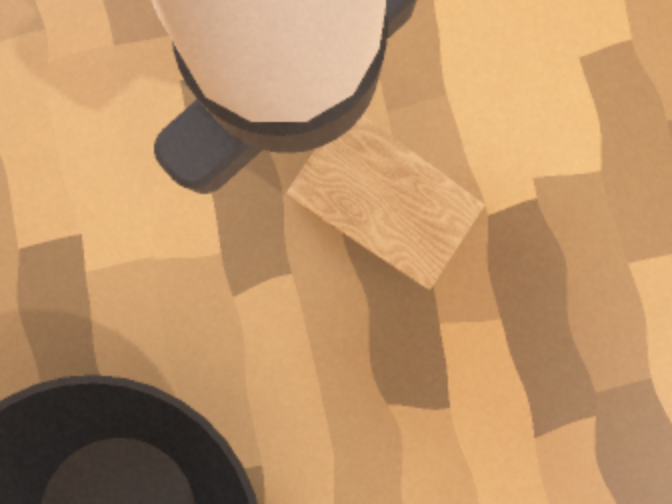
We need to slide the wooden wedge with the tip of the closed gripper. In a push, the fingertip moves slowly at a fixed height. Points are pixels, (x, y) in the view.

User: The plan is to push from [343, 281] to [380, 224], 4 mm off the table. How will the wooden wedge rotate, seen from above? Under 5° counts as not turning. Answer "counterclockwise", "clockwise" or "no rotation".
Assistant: counterclockwise
